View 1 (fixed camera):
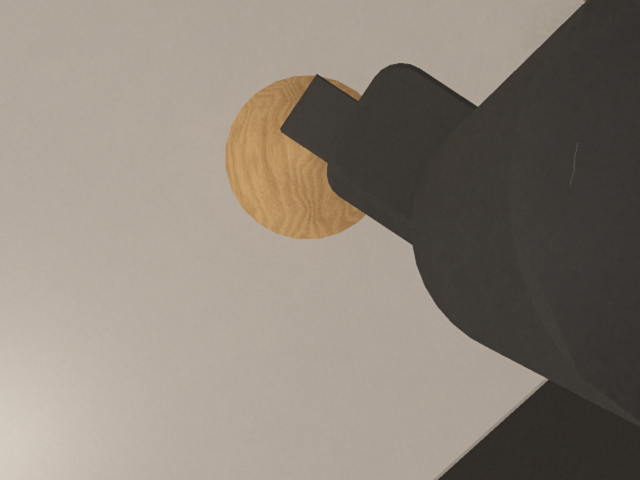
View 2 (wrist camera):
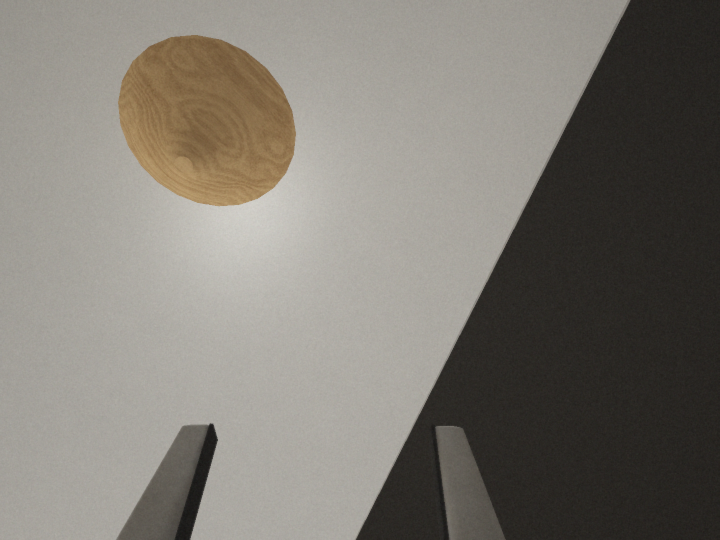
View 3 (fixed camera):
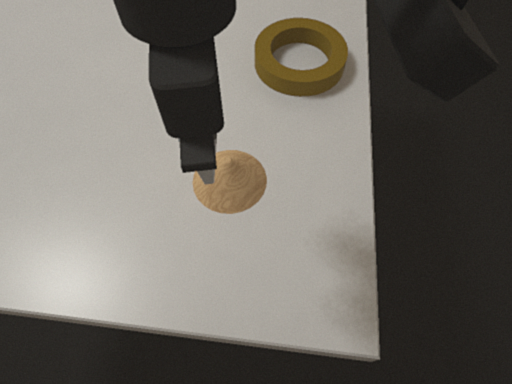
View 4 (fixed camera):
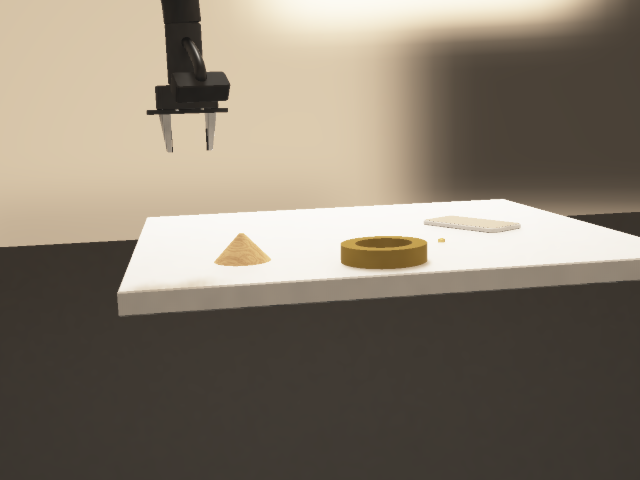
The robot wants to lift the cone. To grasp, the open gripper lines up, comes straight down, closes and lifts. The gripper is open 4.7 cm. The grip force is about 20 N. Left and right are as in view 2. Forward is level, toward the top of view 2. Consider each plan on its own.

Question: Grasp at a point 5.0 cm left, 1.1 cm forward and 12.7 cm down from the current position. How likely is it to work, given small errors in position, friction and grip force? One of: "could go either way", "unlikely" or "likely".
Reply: unlikely

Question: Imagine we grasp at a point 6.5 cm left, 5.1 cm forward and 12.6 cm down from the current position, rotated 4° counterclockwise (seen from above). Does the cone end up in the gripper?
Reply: No.

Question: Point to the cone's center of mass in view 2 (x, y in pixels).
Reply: (202, 138)

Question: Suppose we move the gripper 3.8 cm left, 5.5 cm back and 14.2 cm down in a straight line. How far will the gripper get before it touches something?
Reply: All the way
